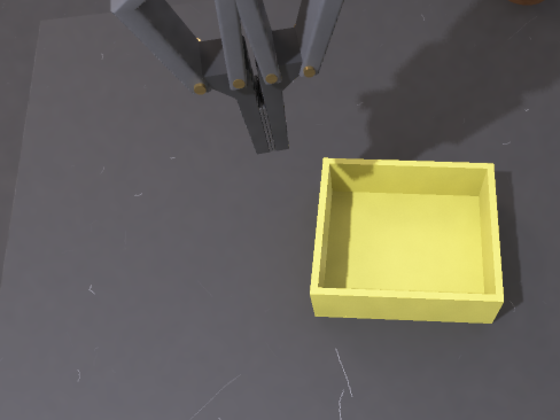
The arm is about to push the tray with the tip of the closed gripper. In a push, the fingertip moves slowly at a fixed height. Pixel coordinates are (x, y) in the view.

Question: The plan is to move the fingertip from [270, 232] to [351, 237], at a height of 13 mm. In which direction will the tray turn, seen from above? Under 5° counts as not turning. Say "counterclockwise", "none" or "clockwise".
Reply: none
